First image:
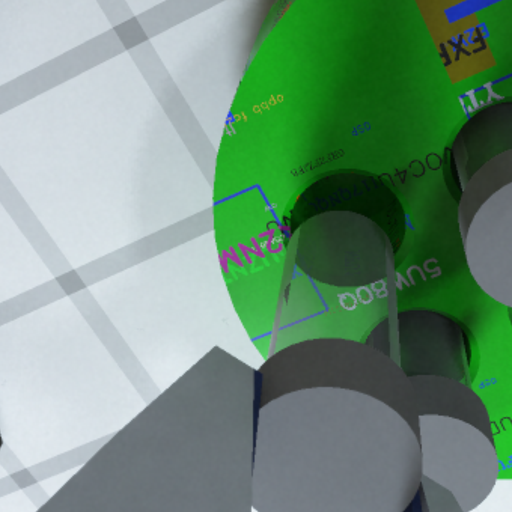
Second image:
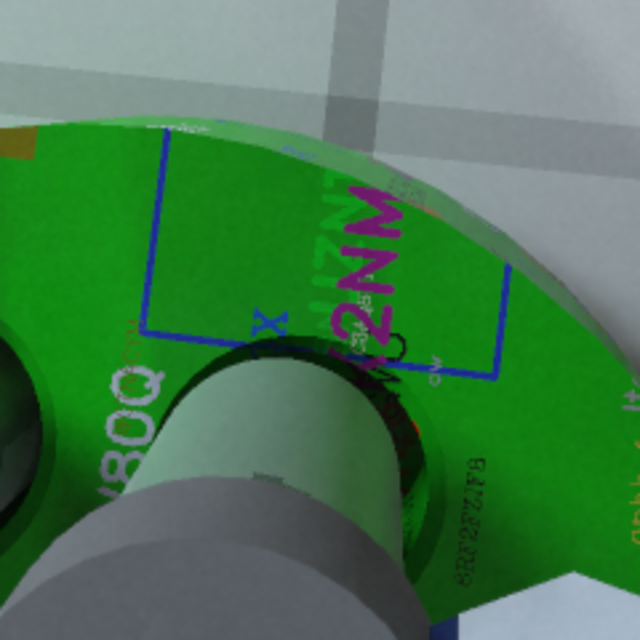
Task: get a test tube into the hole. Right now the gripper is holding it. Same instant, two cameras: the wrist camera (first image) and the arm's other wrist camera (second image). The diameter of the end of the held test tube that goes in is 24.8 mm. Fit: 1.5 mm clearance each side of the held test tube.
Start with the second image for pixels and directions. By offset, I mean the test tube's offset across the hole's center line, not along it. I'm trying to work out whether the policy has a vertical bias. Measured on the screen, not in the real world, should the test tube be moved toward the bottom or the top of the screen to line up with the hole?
Bottom

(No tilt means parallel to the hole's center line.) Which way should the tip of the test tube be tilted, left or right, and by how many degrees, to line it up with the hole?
Right, 2 degrees

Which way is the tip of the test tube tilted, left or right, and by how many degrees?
Left, 2 degrees

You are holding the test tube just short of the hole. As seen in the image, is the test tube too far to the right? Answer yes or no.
No

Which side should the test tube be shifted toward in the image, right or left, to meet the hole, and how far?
Right, 1.2 mm

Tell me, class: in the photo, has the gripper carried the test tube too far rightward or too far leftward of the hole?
It has carried it too far leftward.
